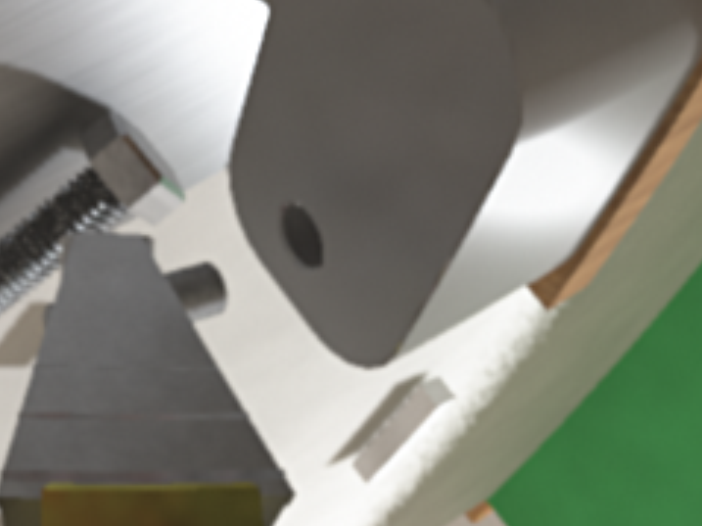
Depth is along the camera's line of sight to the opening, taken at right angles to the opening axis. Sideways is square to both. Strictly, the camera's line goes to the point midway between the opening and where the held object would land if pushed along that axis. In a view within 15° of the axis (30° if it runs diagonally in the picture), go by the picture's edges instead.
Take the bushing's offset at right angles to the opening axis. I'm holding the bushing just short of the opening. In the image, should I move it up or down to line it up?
up
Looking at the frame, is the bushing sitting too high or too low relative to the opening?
Too low
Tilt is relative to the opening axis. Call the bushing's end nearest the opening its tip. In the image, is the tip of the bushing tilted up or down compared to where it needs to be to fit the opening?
down
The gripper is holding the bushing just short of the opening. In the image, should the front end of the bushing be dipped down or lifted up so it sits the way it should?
up
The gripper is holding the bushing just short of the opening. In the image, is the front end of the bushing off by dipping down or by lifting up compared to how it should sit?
down
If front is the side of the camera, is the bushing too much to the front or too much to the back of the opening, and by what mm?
Too much to the back, 6.5 mm.
